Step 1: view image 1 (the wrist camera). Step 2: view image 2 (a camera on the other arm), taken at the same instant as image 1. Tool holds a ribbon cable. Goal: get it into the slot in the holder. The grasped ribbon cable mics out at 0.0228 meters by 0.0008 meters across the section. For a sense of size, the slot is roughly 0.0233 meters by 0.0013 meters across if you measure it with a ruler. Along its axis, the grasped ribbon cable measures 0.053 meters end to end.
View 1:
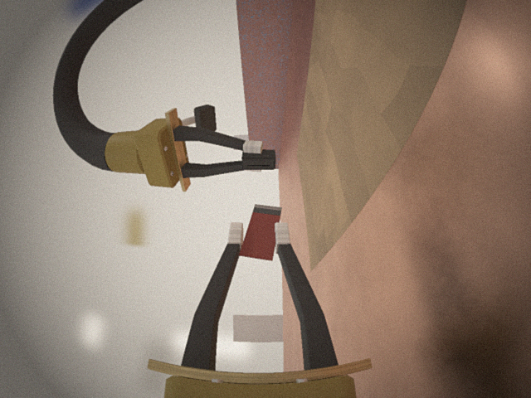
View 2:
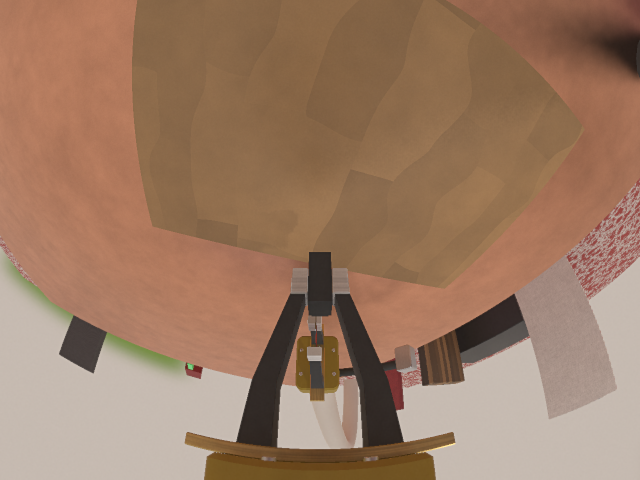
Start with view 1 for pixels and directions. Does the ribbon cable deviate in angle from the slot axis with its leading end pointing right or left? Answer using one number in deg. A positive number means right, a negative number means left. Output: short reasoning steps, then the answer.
Leading end at (268, 206)
50 mm back along its center line: (256, 255)
If it were straight, that would be at (270, 256)
The difference has a component of 14.3 px left
At about 1.5 px/mm, that's 14.3 / 1.5 = 9.5 mm
Its rear end leans asin(9.5 / 50) = 11° that way, so its leading end points right
So: 11
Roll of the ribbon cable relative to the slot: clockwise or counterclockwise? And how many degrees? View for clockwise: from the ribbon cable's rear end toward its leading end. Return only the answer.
1 degree counterclockwise
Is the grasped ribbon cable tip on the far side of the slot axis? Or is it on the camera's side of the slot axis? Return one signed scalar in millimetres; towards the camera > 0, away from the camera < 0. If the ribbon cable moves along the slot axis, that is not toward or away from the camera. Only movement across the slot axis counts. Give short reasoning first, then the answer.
View 1: leading end at (268, 206), slot at (258, 165)
View 2: leading end at (315, 318), slot at (320, 294)
Let g be the gap along the axis, d the offset away from view 1's camera, and s the offset to the right in view 1
s ≈ 8.4 mm
In view 1 it looks 33.3 mm out along the axis: 0.52 g + 0.86 d - 0.03 s = 33.3
In view 2 it looks -3.7 mm across the axis (right is positive): -1.0 d + 0.03 s = -3.7
Solving: g = 58.0 mm, d = 4.0 mm
So: -4.0
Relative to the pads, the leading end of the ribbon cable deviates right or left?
Right
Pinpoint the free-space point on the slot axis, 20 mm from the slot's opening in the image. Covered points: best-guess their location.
(258, 176)
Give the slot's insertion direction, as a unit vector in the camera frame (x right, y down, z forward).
[-0.02, -0.65, 0.76]
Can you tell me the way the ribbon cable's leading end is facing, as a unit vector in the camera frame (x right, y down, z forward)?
[0.17, -0.63, 0.76]
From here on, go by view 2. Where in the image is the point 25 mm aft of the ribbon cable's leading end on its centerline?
(316, 332)
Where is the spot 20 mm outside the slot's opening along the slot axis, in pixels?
(320, 307)
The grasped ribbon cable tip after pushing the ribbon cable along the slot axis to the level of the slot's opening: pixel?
(314, 284)
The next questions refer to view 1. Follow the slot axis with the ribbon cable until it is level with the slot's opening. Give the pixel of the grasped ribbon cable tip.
(266, 168)
